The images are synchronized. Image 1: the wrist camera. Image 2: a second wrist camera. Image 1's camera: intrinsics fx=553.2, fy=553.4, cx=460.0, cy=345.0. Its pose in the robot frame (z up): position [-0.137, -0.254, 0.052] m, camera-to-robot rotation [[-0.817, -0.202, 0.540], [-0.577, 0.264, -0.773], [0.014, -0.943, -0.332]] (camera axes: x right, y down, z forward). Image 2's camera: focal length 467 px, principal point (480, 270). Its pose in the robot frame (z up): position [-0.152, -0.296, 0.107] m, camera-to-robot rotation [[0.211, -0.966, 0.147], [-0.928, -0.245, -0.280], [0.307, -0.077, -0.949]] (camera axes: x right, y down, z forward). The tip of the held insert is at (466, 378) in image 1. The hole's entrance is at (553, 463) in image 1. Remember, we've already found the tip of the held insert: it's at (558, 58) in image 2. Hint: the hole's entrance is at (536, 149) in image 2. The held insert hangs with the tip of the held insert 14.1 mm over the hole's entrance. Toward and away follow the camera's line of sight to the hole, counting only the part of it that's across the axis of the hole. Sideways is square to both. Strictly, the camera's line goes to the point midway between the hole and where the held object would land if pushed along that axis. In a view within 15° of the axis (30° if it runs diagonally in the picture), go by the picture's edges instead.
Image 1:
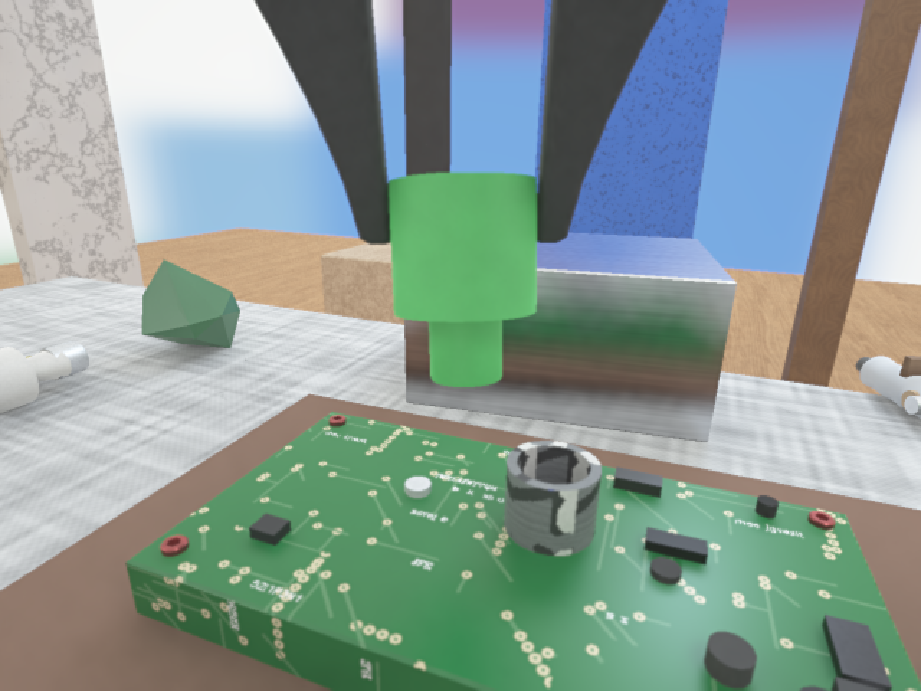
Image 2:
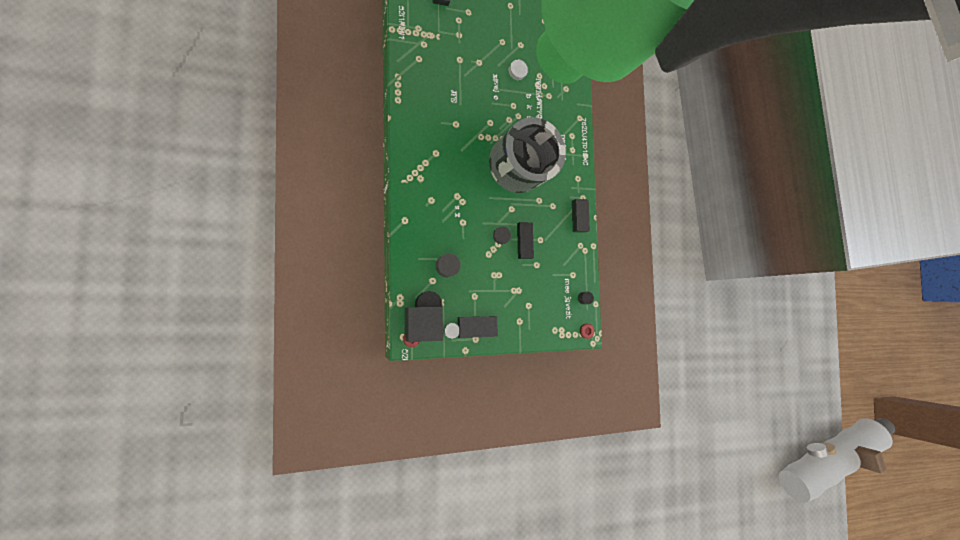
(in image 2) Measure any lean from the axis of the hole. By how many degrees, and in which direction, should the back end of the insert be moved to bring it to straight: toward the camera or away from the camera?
9°, toward the camera
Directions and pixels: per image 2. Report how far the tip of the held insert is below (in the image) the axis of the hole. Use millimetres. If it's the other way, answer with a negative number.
-12.6
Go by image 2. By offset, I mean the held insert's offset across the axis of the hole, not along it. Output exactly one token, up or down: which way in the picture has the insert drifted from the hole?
up
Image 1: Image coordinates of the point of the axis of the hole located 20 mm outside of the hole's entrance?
(561, 361)
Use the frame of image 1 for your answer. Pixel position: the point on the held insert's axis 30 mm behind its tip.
(463, 211)
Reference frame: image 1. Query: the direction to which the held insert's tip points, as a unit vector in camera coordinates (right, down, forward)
[0.02, 0.98, 0.19]
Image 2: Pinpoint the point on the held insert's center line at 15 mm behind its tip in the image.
(600, 17)
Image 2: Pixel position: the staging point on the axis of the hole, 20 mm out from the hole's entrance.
(574, 120)
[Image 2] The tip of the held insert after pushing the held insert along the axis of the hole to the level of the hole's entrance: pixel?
(534, 85)
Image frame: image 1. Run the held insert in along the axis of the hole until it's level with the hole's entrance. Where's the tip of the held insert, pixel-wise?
(465, 446)
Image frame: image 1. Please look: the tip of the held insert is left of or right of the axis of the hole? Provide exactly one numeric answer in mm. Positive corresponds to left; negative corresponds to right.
16.7
